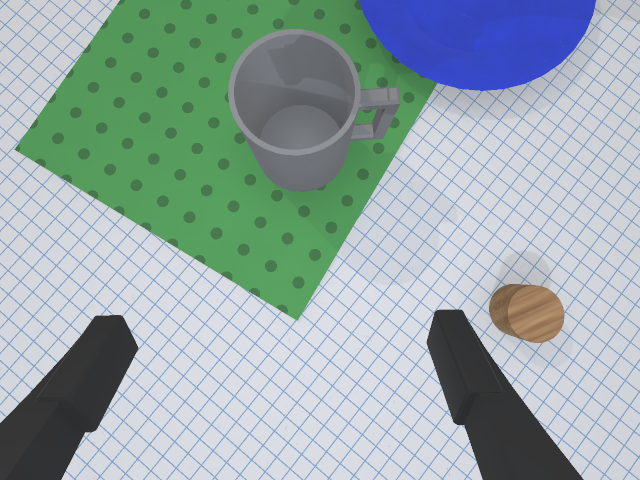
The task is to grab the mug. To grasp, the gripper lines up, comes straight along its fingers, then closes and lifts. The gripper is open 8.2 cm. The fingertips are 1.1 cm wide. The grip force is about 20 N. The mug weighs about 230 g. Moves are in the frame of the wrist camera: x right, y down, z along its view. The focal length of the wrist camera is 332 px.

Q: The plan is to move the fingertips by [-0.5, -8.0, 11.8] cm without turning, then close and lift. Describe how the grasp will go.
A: It slips out as the fingers close.
